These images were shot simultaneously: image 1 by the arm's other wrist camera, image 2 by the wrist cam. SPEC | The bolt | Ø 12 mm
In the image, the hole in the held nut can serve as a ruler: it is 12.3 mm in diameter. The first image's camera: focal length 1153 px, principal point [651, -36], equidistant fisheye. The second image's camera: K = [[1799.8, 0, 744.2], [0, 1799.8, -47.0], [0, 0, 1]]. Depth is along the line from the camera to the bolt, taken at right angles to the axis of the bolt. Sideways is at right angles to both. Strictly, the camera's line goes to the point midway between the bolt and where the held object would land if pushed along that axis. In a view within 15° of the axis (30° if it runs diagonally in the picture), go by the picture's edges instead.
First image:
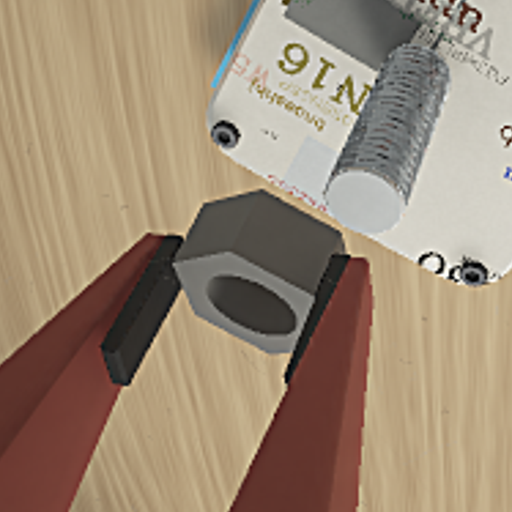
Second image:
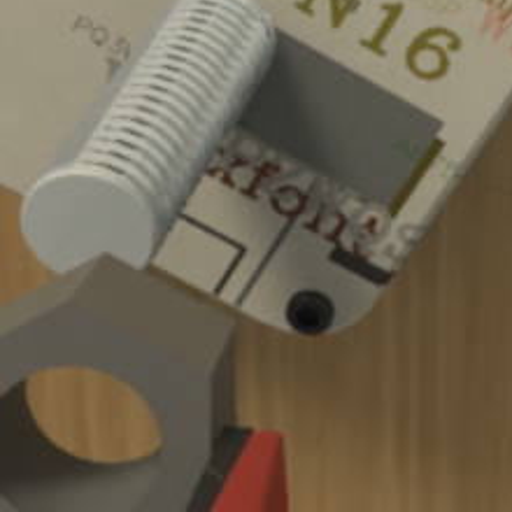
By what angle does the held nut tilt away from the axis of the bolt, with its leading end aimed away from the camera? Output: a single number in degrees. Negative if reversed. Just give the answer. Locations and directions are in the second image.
15
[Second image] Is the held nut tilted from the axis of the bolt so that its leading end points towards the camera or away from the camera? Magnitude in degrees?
Away, 15°
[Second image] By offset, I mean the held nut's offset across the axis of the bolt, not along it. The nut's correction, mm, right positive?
-7.9 mm
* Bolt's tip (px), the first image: [363, 203]
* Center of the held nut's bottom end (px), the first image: [280, 243]
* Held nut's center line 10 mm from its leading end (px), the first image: [251, 305]
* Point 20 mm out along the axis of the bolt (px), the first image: [325, 295]
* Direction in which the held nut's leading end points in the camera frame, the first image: [0.16, -0.61, 0.78]
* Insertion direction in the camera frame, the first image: [0.04, -0.41, 0.91]
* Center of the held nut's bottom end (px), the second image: [109, 388]
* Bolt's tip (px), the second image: [87, 230]
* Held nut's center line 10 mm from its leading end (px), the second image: [73, 446]
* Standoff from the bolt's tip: 15.4 mm
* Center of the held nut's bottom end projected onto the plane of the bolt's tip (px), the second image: [174, 273]
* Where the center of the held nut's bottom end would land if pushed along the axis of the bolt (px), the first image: [313, 176]
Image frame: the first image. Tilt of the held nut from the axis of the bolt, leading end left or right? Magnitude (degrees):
0°
